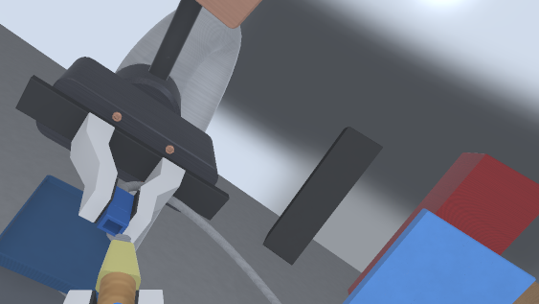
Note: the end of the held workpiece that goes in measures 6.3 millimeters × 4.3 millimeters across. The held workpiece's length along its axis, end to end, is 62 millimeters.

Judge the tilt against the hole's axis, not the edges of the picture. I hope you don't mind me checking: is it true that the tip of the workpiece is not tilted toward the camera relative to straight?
Yes
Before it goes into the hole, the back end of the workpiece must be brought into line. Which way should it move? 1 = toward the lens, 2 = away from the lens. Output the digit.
2
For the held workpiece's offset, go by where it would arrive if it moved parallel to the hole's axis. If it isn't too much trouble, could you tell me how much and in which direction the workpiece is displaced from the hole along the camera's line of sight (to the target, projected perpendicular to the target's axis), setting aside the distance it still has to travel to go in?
1 mm away from the camera
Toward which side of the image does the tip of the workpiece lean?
Left
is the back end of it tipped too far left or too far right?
right
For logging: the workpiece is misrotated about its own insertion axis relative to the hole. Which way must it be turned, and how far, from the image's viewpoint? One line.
clockwise 18.8 degrees
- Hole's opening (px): (112, 227)
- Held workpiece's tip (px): (122, 236)
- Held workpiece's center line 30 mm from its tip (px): (117, 289)
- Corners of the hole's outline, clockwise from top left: (108, 219), (122, 226), (116, 234), (102, 227)
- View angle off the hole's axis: 38.0 degrees
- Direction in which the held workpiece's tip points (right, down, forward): [-0.08, -0.49, 0.87]
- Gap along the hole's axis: 4 mm
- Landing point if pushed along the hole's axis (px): (123, 231)
